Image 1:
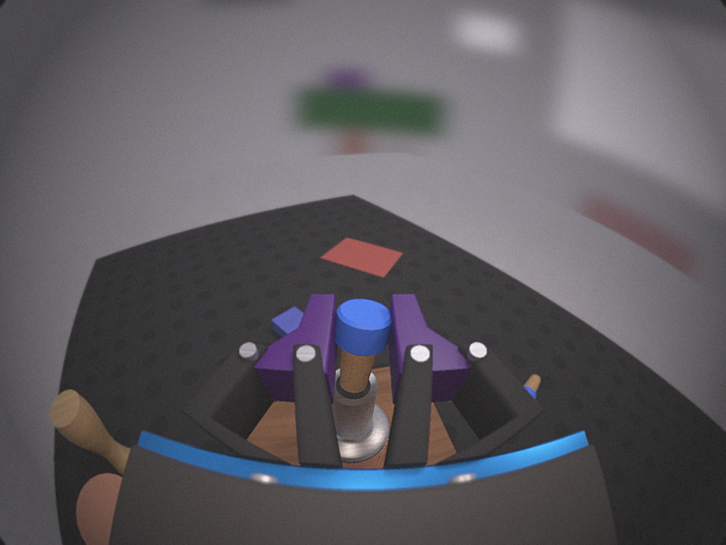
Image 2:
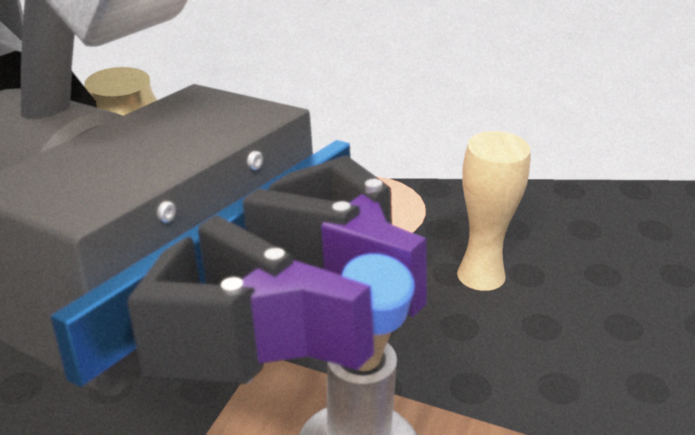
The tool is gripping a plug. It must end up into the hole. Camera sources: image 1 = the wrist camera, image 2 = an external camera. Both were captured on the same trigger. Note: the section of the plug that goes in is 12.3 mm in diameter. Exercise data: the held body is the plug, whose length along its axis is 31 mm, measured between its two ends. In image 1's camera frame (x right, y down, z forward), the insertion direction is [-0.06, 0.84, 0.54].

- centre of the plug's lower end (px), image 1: (353, 383)
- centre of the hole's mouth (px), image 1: (353, 384)
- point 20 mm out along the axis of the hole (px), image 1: (355, 349)
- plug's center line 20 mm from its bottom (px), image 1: (360, 339)
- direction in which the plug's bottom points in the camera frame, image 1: [-0.14, 0.92, 0.37]
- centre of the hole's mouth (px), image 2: (361, 358)
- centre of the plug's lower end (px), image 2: (362, 355)
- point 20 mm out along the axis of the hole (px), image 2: (364, 300)
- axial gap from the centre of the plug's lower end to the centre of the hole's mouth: 1.1 mm
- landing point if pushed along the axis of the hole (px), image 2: (361, 358)
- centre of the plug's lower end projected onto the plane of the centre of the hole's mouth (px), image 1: (353, 384)
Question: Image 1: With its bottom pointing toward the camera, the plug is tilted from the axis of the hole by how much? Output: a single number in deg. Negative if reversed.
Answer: 10.5
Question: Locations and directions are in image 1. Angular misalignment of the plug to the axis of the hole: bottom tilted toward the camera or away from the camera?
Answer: toward
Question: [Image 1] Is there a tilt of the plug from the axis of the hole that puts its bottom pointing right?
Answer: no
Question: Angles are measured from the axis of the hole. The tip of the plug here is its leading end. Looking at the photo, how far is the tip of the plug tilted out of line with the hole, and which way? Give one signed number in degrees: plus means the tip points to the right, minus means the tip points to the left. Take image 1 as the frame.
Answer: -4.5°
